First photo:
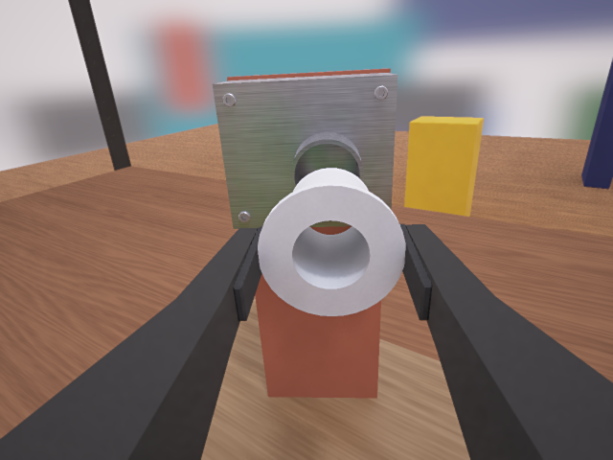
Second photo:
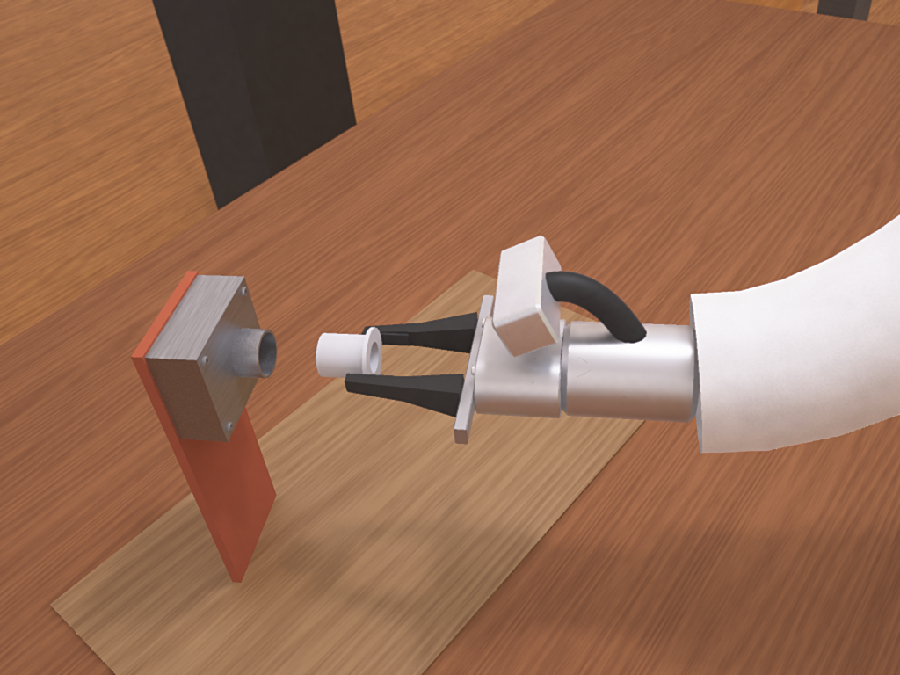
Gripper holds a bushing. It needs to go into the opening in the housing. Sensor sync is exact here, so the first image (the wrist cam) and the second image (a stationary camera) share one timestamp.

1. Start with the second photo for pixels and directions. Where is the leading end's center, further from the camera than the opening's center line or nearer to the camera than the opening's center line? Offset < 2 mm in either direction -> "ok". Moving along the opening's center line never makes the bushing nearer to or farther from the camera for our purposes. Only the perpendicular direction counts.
ok
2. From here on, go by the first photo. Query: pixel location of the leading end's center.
(330, 208)
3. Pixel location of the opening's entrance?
(326, 176)
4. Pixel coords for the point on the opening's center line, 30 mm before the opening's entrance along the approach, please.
(326, 208)
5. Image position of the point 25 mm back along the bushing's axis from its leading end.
(330, 252)
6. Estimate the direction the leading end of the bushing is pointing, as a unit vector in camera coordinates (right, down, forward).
[0.06, -0.41, 0.91]
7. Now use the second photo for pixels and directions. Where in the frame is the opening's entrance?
(267, 353)
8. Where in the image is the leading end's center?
(323, 355)
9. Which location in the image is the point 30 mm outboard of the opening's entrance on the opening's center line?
(323, 356)
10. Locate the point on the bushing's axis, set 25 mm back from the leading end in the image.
(371, 357)
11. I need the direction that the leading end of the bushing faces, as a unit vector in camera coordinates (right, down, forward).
[-0.98, -0.04, 0.19]
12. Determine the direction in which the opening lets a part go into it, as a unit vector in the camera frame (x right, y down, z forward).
[-0.98, -0.04, 0.19]
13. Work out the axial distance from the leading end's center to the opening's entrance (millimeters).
29.5 mm
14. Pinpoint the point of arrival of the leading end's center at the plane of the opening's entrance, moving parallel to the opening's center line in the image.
(268, 352)
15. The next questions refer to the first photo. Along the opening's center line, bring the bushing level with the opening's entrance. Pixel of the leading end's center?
(330, 176)
